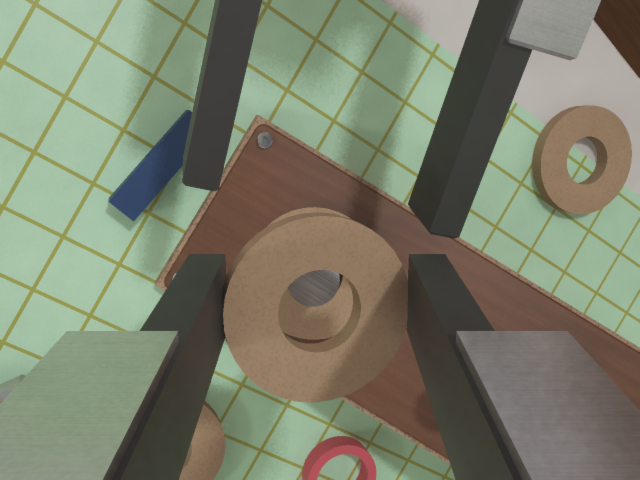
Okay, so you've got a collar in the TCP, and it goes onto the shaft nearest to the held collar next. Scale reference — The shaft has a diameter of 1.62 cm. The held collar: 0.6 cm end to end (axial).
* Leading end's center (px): (313, 304)
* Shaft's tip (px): (313, 280)
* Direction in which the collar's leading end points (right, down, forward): [-0.25, -0.19, 0.95]

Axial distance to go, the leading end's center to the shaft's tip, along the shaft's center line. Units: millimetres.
Hard to tell when looking along the axis: about 24 to 45 mm. A side view would help.
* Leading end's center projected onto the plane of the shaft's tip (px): (314, 293)

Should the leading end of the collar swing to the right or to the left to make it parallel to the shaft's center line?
Right

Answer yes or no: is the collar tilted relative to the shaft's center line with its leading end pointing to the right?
No

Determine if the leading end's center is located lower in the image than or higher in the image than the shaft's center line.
Lower

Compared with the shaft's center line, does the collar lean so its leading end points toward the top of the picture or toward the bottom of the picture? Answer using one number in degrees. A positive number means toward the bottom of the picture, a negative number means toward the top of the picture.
-10
